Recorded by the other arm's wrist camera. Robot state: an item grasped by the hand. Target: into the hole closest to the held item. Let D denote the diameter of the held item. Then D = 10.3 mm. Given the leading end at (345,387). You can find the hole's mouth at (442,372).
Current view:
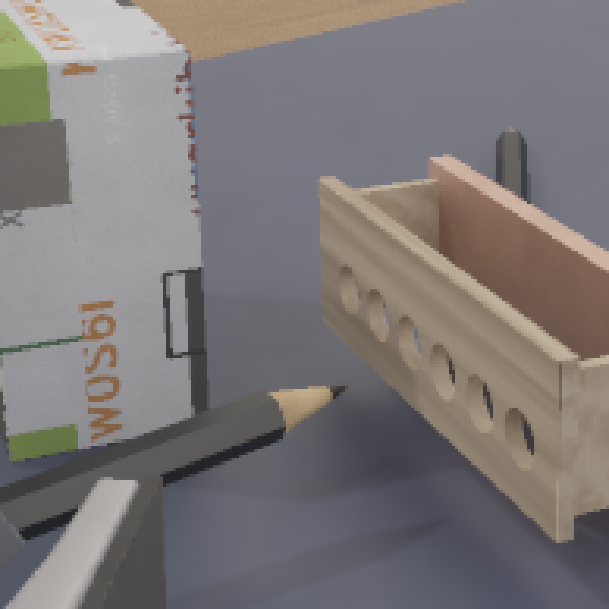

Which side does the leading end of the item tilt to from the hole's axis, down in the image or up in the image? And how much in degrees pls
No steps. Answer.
Up, 8°

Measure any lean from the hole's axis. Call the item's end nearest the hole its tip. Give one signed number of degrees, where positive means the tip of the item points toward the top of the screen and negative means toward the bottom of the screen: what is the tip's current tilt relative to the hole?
8

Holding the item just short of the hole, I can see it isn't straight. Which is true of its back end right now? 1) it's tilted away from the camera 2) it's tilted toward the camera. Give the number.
2

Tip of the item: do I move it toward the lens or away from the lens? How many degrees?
Toward the lens, 7°

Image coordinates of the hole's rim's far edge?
(431,374)

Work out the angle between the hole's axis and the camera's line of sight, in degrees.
67°

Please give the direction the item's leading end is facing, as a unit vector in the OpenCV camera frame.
[0.79, -0.26, 0.56]

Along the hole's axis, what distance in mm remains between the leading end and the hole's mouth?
21.3 mm

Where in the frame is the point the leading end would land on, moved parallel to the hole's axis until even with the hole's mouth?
(442,366)

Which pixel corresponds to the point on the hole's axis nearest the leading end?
(345,392)
